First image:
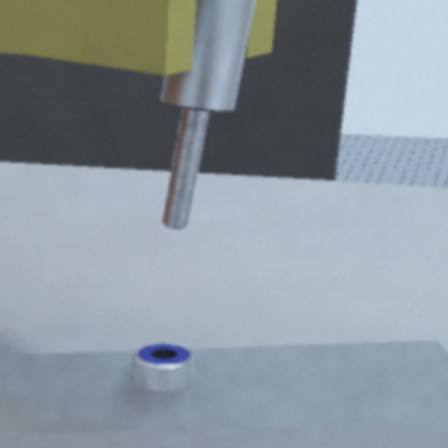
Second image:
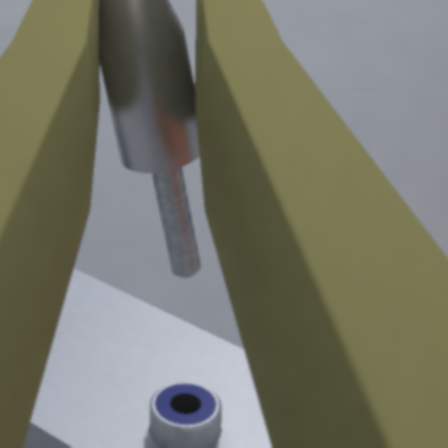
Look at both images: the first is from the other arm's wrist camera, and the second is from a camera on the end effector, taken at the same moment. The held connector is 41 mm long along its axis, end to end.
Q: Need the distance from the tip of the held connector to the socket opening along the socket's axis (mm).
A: 21 mm
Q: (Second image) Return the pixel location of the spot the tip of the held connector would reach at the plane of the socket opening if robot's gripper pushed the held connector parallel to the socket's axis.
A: (185, 400)
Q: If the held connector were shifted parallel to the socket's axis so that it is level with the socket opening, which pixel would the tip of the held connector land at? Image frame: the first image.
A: (166, 355)
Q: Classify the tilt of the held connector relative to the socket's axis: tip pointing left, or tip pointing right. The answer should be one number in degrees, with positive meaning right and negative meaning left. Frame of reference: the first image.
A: -8
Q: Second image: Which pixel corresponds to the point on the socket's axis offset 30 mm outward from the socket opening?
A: (188, 215)
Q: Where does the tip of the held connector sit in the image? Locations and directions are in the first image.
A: (173, 227)
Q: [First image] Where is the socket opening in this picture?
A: (163, 354)
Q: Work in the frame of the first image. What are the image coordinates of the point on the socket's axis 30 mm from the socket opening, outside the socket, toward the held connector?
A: (173, 167)
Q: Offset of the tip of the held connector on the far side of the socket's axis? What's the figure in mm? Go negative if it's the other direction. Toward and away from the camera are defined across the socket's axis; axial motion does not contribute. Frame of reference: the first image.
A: 0
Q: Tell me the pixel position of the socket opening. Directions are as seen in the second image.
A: (185, 403)
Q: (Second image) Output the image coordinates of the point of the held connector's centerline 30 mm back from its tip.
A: (145, 65)
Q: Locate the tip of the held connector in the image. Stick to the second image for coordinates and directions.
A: (187, 272)
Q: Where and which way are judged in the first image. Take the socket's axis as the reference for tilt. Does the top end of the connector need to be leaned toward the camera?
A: Yes
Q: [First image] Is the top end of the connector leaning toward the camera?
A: No
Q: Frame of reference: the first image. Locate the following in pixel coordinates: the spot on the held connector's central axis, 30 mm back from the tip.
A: (213, 16)
